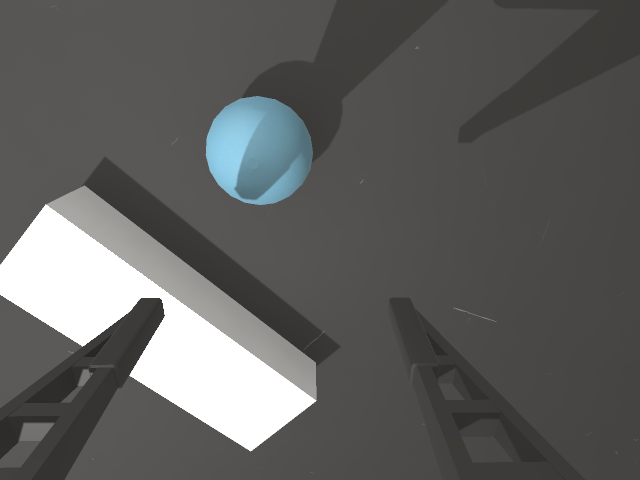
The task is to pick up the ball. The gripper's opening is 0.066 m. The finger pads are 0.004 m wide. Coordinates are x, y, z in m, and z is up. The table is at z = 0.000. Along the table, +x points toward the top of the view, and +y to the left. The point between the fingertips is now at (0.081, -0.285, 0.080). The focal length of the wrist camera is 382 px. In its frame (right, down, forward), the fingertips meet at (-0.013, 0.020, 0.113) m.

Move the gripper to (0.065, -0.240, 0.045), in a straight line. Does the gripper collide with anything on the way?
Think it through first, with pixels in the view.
Path of the gripper's tip: (276, 307) to (172, 294)
Height above the table: 0.080 m to 0.045 m
Nothing is in the way.
Answer: No

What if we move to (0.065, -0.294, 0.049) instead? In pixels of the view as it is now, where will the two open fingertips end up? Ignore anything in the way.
(224, 299) and (394, 298)

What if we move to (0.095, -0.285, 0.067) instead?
(171, 247) and (383, 248)
